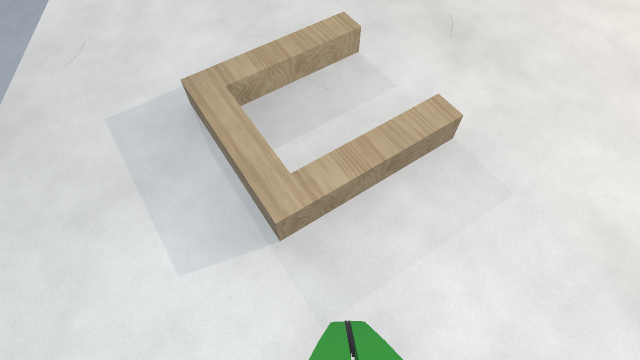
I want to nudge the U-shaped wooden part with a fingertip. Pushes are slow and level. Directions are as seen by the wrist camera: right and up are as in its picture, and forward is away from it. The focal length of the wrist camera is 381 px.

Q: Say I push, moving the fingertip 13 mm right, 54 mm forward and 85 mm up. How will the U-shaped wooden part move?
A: It slides, and turns counterclockwise by about 20° (seen from above).

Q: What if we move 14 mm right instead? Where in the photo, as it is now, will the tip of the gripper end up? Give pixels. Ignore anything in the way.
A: (384, 325)

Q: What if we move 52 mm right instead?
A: (483, 325)
